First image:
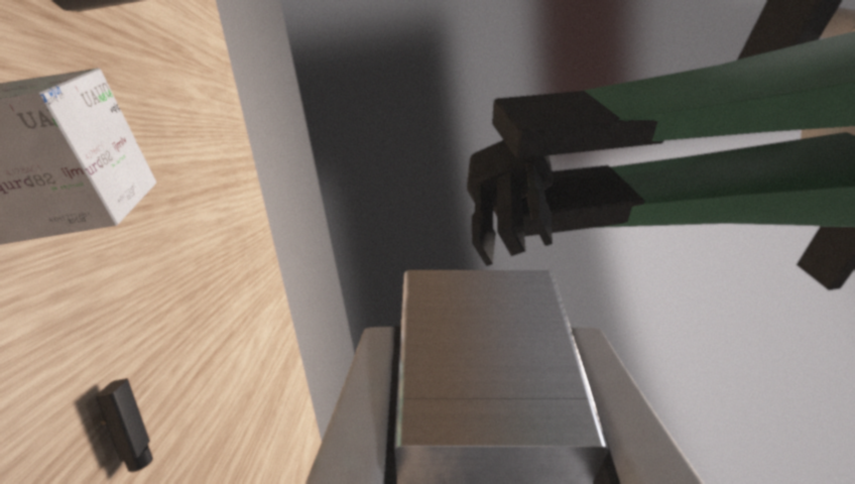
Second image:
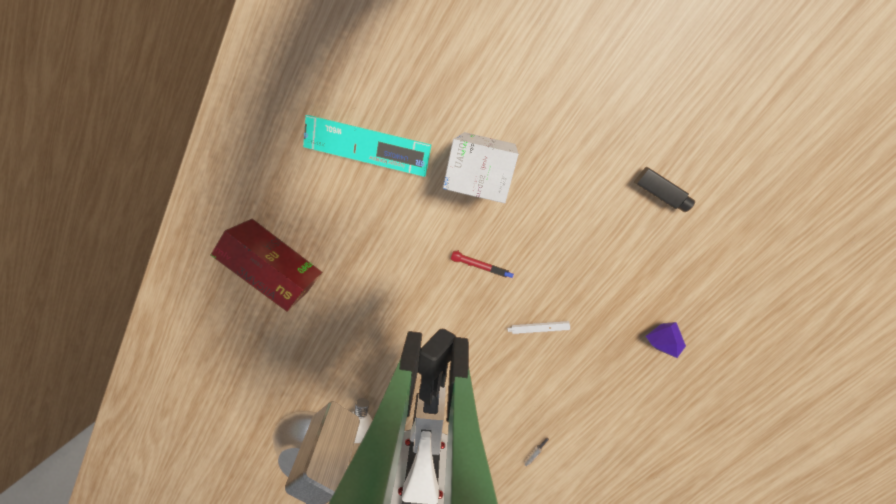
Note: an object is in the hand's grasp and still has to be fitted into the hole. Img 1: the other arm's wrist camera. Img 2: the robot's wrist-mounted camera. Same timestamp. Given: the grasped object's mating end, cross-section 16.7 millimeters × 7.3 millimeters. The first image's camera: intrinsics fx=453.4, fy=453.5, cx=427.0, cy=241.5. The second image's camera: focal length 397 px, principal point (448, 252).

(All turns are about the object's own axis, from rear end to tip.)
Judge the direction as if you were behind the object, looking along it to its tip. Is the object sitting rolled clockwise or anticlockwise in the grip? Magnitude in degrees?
clockwise, 29 degrees
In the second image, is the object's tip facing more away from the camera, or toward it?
away
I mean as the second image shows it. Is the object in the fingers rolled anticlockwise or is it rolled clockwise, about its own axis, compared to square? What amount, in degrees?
clockwise, 29 degrees
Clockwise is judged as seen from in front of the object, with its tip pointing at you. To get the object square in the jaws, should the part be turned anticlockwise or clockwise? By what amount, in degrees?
clockwise, 29 degrees
